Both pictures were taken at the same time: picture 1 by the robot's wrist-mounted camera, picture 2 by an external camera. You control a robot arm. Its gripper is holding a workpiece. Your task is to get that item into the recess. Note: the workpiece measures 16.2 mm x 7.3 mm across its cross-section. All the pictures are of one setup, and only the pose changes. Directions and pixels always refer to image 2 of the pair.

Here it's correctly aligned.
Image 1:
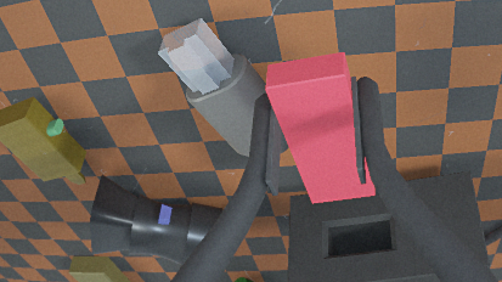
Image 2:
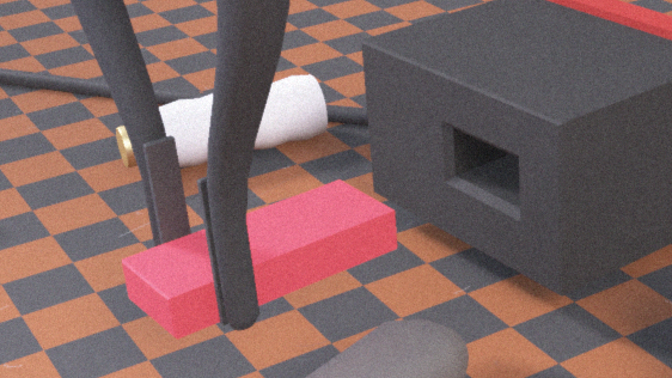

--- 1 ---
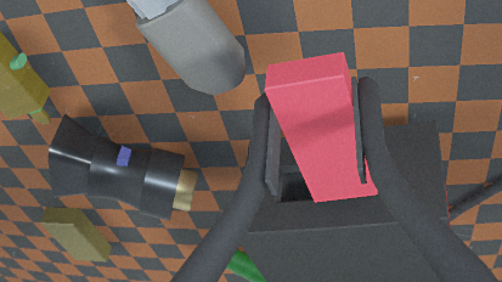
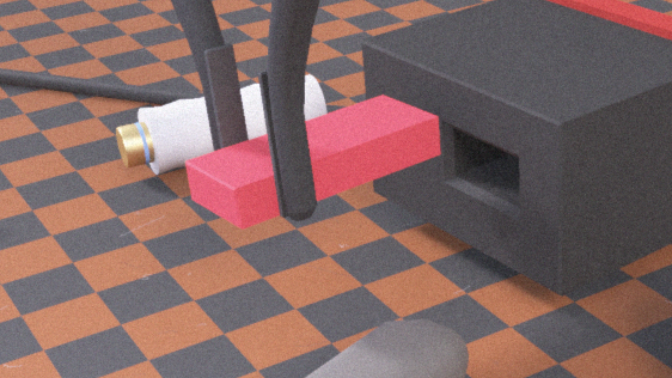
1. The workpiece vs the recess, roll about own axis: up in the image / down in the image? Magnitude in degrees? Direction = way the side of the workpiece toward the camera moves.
2° up
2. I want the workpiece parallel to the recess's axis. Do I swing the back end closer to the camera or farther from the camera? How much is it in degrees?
1° farther
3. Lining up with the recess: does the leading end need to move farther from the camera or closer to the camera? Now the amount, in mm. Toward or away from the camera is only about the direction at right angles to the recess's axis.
5 mm closer
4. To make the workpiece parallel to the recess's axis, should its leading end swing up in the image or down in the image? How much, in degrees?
0°
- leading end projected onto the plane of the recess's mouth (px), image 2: [441, 113]
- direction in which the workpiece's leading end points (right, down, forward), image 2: [0.76, -0.35, 0.54]

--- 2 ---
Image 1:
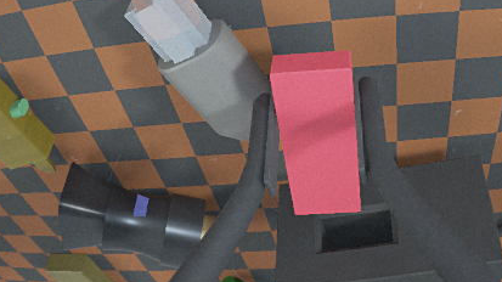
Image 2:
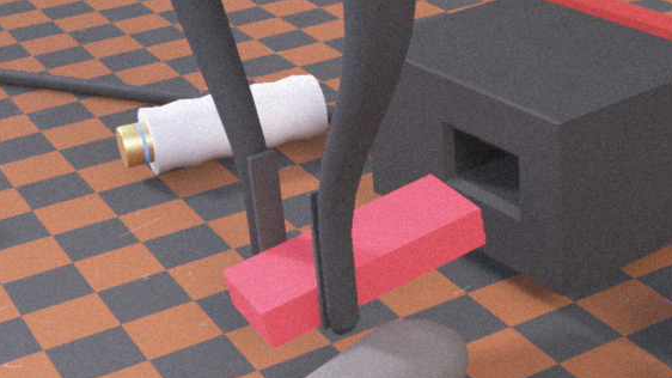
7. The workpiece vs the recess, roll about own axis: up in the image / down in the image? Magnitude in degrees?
0°
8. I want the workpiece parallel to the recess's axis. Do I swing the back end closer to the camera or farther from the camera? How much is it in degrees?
11° closer
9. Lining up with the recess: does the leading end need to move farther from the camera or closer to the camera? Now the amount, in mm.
3 mm farther
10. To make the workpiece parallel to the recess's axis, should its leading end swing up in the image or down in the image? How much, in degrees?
4° down
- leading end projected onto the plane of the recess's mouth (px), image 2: [499, 191]
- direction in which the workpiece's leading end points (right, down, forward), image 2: [0.83, -0.42, 0.35]

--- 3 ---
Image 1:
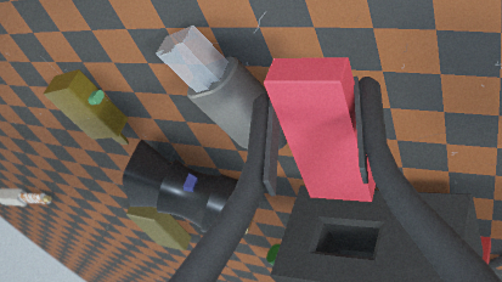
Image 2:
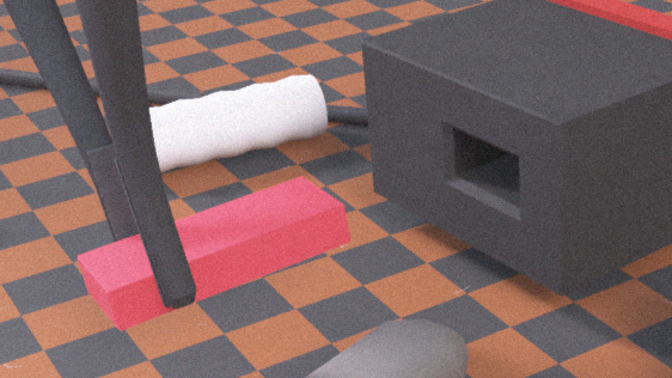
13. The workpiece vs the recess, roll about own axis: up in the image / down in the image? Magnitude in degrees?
3° up
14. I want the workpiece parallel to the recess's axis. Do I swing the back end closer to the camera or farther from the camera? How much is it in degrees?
7° closer
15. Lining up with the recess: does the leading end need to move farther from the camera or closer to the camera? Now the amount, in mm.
8 mm closer
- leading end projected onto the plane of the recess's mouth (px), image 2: [452, 160]
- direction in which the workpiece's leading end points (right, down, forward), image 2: [0.84, -0.35, 0.42]
